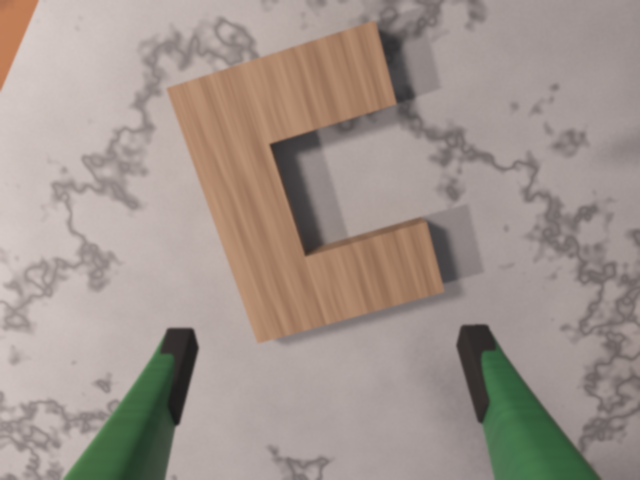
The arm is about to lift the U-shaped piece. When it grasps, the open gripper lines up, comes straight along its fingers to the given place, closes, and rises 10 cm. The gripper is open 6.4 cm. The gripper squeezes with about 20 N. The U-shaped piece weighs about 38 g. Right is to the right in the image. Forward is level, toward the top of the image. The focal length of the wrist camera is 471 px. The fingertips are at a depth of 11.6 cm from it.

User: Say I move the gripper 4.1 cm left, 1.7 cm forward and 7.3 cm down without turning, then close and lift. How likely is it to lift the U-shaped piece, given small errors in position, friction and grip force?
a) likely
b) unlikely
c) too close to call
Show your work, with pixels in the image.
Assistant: Open fingertips: (139, 215) and (303, 213)
Their height above the table: 0.7 cm
Way in: clear.
The fingers overlap it by 0.6 cm from their tips.
Width at the pads: 3.0 cm
Once gripped, the pads press on it about 10° from head-on.
Weight: about 38 g
Center of mass: (298, 196)
The pads can hold that.
Answer: a

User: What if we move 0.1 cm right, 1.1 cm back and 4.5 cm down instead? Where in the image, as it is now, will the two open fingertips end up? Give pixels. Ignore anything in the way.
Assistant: (235, 312) and (421, 310)
